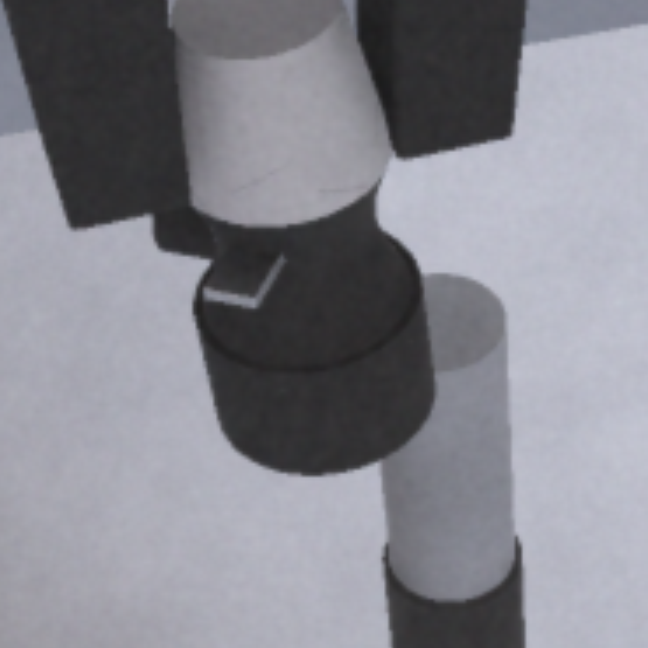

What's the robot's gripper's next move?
Tilt the held piece's upper end 2.5° to the right and 2.0° toward the viewer, pivoting on its leading end. Shift the held piece 10 mm to the right and 11 mm away from the viewer. Then slide it straight on.

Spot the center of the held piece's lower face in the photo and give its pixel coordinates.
[326, 398]

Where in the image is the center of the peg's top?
[436, 322]

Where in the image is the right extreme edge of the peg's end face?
[506, 315]

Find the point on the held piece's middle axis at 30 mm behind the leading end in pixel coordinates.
[271, 93]

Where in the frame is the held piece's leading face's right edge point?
[435, 385]

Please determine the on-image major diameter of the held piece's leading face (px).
220 px

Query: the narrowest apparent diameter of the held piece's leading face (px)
152 px

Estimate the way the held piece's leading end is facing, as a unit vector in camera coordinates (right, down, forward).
[0.09, 0.63, 0.77]

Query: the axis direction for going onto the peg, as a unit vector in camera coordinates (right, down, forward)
[0.04, 0.61, 0.79]

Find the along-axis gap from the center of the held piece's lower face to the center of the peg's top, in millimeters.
3 mm

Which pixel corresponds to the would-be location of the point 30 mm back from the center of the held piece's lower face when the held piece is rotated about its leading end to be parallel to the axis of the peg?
[289, 100]

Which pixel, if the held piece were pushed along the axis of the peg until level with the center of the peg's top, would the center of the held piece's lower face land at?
[329, 426]
